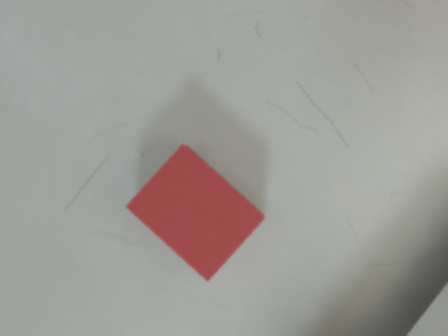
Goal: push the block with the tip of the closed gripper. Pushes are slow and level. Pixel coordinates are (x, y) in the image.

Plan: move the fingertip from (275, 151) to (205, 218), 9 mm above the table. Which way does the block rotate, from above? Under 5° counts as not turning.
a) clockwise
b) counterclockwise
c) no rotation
a
